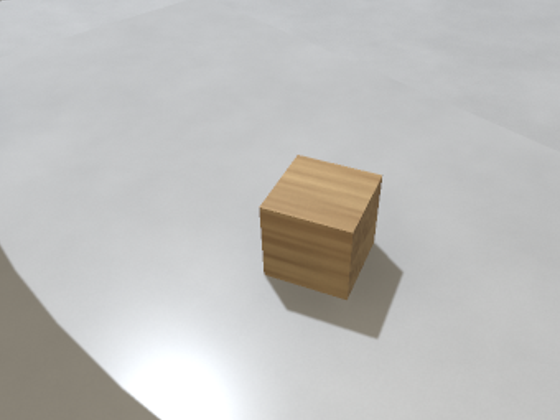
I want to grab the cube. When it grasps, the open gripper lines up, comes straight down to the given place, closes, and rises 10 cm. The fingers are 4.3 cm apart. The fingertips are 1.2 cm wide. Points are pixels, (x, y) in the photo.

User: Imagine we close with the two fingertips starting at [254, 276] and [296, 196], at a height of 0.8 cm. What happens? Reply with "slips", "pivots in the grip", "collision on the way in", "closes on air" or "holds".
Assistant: holds
